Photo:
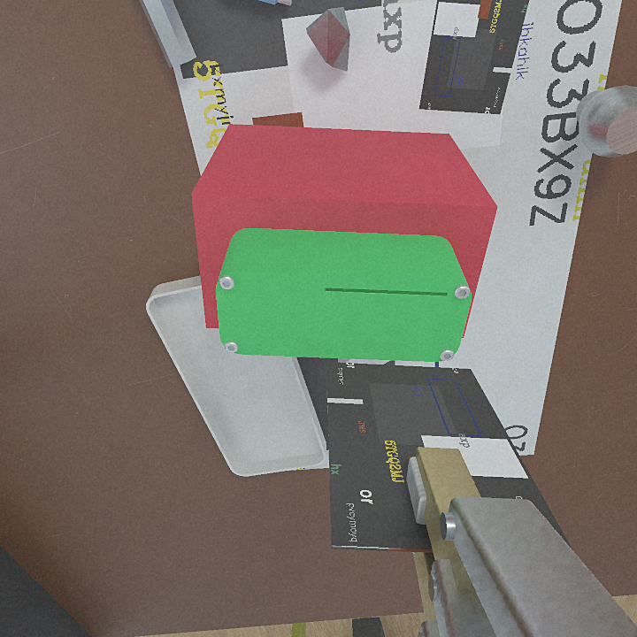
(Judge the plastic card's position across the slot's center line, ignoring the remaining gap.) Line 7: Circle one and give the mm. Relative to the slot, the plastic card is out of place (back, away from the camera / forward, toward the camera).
Back, away from the camera, 1 mm
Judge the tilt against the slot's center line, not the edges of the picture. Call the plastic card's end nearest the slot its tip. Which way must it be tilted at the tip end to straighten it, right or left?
right
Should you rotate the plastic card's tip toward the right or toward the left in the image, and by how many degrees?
Toward the right, 3°
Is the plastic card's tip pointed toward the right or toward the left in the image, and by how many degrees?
Toward the left, 3°
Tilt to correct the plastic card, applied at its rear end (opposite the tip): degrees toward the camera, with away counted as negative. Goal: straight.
-12°
